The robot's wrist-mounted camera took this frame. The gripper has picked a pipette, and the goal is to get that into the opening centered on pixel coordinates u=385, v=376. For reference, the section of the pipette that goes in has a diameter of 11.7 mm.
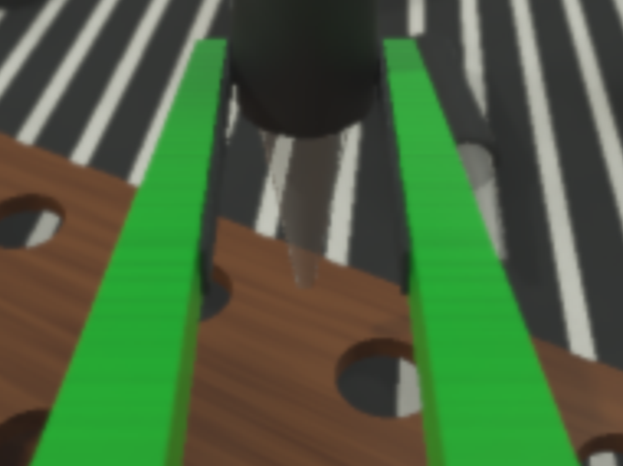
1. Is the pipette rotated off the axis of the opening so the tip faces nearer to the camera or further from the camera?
Further

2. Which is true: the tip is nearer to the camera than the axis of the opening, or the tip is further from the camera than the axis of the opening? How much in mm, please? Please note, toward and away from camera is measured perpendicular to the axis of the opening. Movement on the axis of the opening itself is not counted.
4.6 mm further

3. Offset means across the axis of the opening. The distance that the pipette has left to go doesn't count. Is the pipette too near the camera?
No

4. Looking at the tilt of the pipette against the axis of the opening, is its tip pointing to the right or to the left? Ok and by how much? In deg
0.2° left

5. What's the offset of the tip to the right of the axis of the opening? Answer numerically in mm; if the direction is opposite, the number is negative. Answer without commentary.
-10.8

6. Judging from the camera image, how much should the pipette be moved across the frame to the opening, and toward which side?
10.8 mm toward the right

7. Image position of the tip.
(305, 282)

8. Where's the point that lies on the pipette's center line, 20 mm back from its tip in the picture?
(304, 166)

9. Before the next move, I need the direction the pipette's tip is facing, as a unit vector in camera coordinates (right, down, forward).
[0.00, 0.85, 0.53]

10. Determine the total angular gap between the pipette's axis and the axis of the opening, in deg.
4.7
